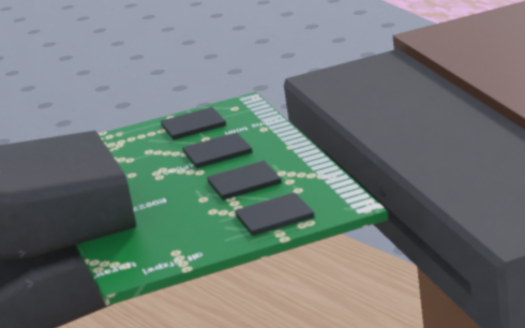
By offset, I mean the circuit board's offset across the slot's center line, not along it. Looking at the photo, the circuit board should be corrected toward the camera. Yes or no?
Yes
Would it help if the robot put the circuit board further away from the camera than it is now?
No
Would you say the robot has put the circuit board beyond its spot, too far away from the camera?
Yes
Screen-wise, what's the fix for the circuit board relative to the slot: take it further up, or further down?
Take it further down on the screen.
